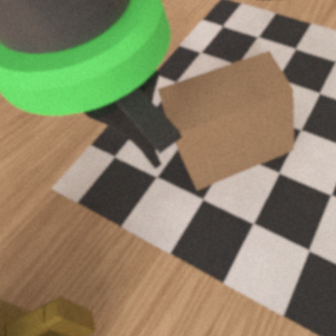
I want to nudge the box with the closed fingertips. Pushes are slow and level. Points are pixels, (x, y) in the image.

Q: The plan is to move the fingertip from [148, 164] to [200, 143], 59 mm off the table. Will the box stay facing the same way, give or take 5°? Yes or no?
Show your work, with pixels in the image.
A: In the image, it goes mostly right.
The center of mass is at [232, 122]. Projected to the push's height, it's at [229, 110].
The push's line passes below the center of mass.
Pushing right, below the center of mass, turns it counterclockwise.
Answer: No
